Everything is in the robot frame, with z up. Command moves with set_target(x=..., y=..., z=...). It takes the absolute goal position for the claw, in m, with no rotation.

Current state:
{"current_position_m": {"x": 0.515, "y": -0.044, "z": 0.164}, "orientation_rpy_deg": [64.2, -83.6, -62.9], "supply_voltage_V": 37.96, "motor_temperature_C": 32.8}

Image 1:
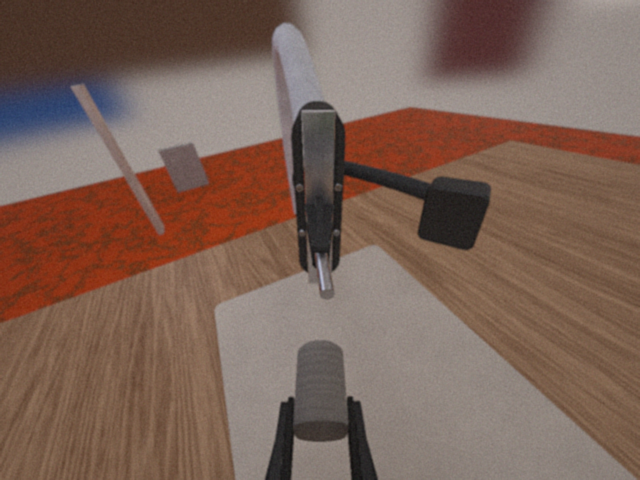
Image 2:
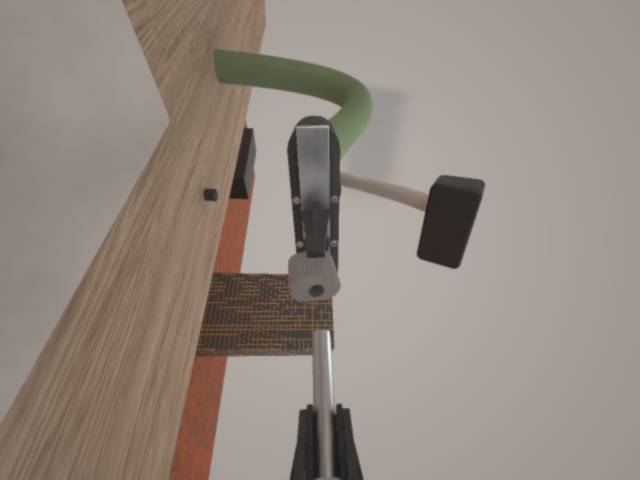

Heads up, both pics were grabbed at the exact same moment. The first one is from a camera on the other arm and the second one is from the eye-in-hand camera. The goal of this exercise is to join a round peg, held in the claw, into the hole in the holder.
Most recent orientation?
[64.2, -83.6, -62.9]
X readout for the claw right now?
0.515 m
